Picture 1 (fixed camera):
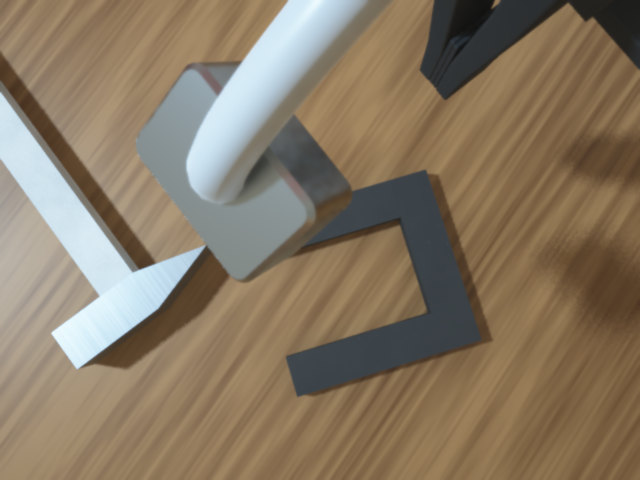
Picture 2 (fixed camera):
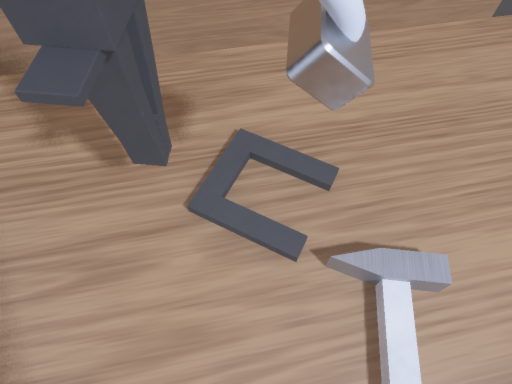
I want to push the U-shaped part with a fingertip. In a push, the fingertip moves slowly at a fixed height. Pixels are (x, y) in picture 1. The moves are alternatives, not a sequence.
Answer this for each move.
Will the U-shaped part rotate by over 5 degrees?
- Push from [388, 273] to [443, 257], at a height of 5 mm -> No.
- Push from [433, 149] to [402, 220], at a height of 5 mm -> No.
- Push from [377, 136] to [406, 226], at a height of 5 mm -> Yes.
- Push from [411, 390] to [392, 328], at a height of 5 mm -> No.
